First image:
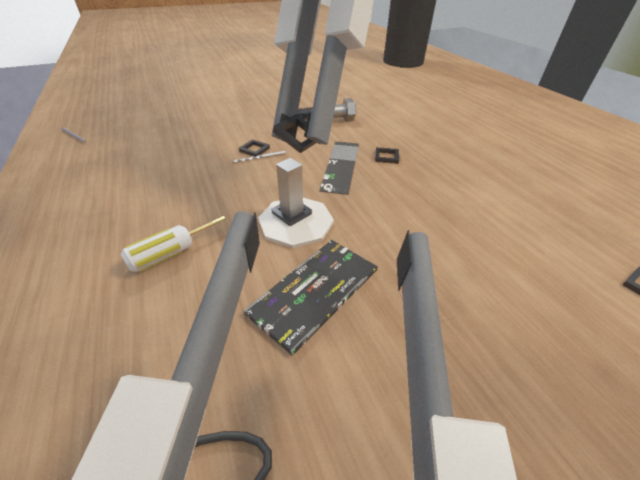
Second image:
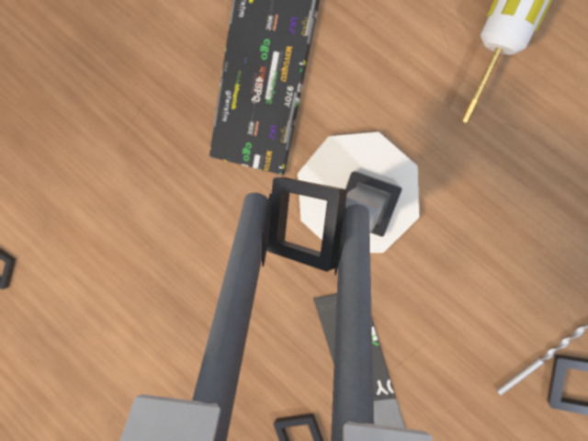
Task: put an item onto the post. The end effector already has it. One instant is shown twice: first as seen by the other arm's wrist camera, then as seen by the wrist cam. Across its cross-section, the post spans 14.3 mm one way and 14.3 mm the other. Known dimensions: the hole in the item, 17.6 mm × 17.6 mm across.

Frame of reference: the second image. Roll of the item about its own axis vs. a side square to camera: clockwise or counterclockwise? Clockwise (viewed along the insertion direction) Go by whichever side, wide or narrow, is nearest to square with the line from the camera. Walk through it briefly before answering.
Across its leading end, its midline runs from (304, 258) to (313, 182)
Square to the camera, that would run from (316, 259) to (301, 182)
So it's rolled about 22° clockwise
=> Clockwise
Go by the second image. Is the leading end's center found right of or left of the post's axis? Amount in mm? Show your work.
Leading end at (308, 221), post at (353, 219)
Gap along the axis ≈ 27.1 mm
Pushed straight on, it lands at (326, 209)
Its miss has a component of 27.2 px left
Scale that way ≈ 2.55 px/mm
Offset = 27.2 / 2.55 = 10.7 mm
=> Left, 10.7 mm
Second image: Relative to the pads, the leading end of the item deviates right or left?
Right
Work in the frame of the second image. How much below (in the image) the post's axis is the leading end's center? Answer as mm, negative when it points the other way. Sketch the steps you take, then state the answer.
Leading end at (308, 221), post at (353, 219)
Gap along the axis ≈ 27.1 mm
Pushed straight on, it lands at (326, 209)
Its miss has a component of 8.8 px up in the image
Scale that way ≈ 2.54 px/mm
Offset = 8.8 / 2.54 = 3.5 mm
=> -3.5
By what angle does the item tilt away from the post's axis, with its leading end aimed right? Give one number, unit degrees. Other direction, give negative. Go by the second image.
+20
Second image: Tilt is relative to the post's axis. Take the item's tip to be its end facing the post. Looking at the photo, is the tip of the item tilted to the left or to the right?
To the right.
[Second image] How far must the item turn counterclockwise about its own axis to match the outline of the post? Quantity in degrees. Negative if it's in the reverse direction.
-11
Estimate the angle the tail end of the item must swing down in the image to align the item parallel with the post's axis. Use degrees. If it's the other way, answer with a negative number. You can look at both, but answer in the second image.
+2
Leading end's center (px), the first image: (297, 135)
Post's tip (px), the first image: (289, 164)
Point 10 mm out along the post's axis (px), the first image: (288, 152)
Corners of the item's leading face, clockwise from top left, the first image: (271, 131), (295, 119), (322, 139), (300, 154)
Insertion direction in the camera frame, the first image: [-0.01, 0.73, 0.68]
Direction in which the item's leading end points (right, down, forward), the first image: [-0.29, 0.56, 0.78]
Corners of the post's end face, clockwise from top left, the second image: (342, 195), (377, 208), (365, 243), (330, 229)
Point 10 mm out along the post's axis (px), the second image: (349, 224)
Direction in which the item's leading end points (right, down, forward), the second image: [0.60, -0.11, 0.79]
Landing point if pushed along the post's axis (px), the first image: (298, 170)
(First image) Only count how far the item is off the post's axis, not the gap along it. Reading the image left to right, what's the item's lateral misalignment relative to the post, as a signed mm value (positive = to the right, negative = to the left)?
+7.0 mm
